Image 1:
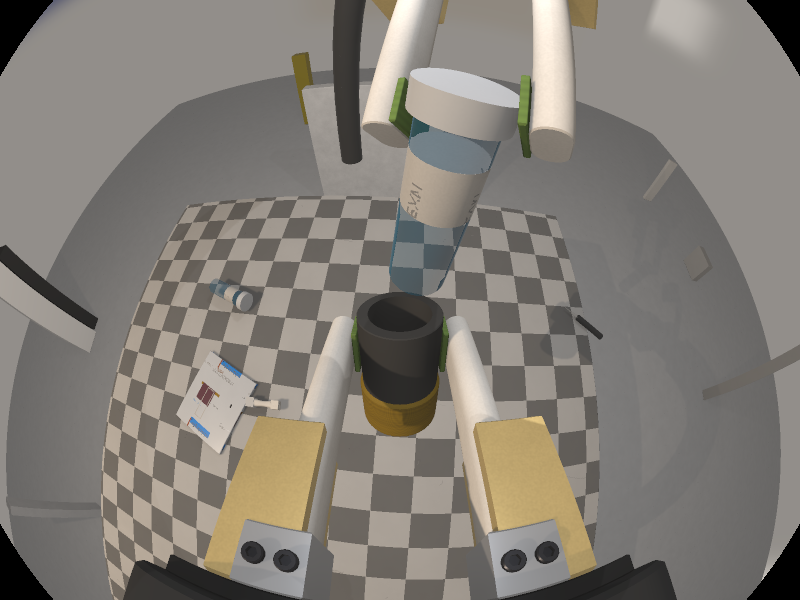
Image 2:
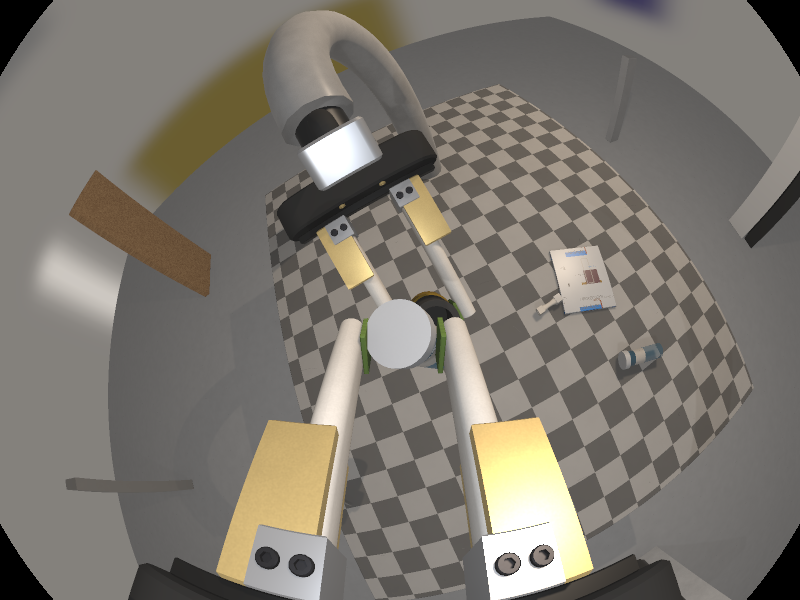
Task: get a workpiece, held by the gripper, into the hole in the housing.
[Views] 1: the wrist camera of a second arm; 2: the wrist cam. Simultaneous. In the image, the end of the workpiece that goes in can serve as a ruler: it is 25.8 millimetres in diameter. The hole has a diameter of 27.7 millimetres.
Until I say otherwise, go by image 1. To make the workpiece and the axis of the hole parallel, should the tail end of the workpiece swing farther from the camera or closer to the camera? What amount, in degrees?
farther, 28°
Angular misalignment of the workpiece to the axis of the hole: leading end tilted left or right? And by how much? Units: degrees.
left, 8°
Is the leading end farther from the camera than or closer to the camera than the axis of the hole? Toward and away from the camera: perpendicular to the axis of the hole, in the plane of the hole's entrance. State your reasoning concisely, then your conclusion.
Image 1: leading end at [416, 273], hole at [399, 312]
Image 2: leading end at [438, 351], hole at [436, 324]
Let g be the gap along the axis, d the offset away from image 1's camera, and s the offset to the right in image 1
s ≈ 7.2 mm
In image 1 it looks 17.9 mm out along the axis: 0.84 g + 0.54 d - 0.02 s = 17.9
In image 2 it looks 17.2 mm out along the axis: 0.22 g + 0.97 d - 0.08 s = 17.2
Solving: g = 11.4 mm, d = 15.8 mm
So: farther
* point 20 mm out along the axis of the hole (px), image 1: [399, 269]
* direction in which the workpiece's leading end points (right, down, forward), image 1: [-0.12, 0.51, 0.85]
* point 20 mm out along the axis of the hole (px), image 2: [439, 330]
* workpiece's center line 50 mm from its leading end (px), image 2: [419, 342]
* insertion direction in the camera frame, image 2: [0.01, -0.10, 0.99]
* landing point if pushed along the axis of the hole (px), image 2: [437, 347]
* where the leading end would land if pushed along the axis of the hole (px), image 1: [416, 294]
